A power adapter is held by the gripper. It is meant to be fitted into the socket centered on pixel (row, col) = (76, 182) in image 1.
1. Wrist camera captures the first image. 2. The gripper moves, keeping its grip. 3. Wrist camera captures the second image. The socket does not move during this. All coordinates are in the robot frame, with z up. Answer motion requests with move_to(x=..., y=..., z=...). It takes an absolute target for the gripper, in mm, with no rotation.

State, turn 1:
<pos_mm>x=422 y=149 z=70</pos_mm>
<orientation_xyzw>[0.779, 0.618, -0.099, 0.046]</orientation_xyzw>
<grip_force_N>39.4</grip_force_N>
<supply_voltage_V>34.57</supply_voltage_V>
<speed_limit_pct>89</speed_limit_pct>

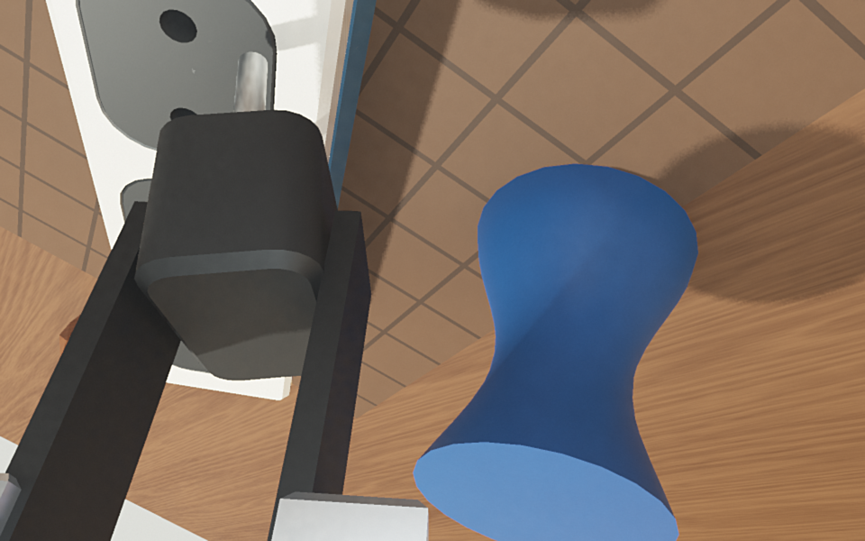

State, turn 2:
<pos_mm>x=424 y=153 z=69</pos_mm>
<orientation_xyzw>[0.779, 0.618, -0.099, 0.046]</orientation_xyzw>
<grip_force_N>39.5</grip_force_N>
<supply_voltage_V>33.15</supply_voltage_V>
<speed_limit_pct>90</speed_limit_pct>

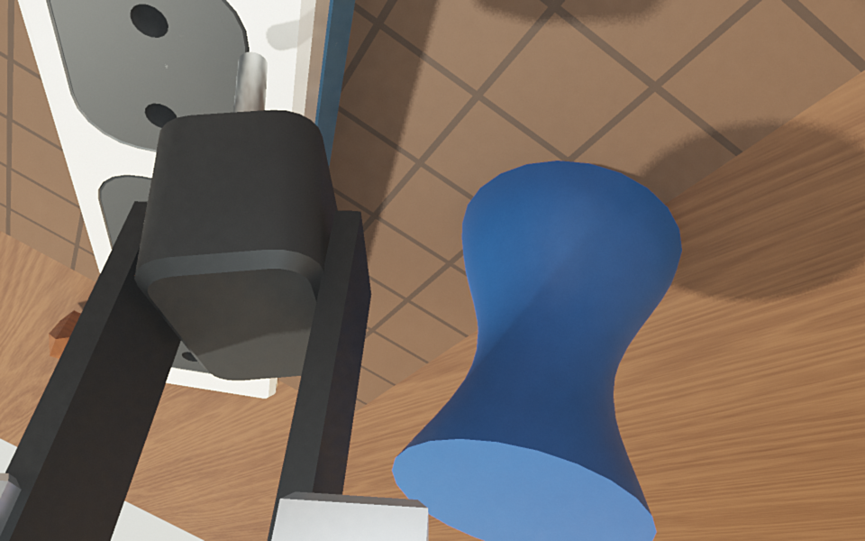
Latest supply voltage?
33.15 V
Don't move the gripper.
move_to(x=424, y=153, z=69)
